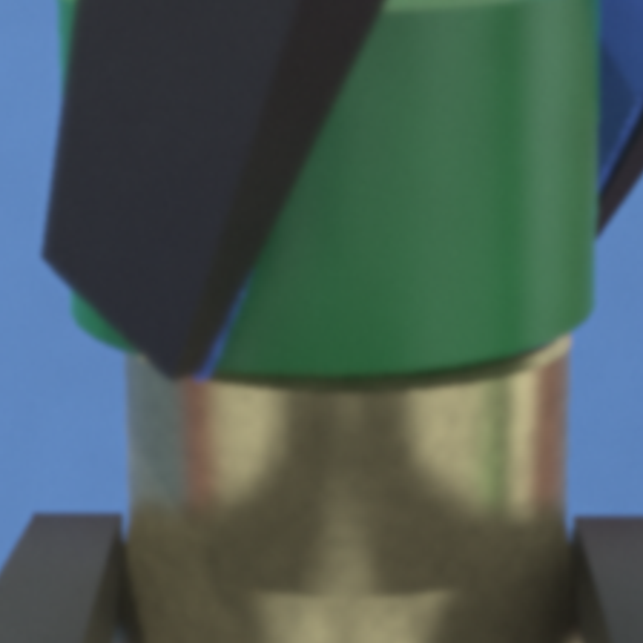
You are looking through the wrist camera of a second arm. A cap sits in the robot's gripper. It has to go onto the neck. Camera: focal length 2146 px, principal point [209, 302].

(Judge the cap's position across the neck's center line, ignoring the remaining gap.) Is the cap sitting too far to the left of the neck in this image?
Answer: Yes

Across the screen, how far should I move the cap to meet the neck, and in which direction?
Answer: 1 mm to the right

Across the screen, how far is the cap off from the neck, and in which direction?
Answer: 1 mm to the left

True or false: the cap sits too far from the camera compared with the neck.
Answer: False
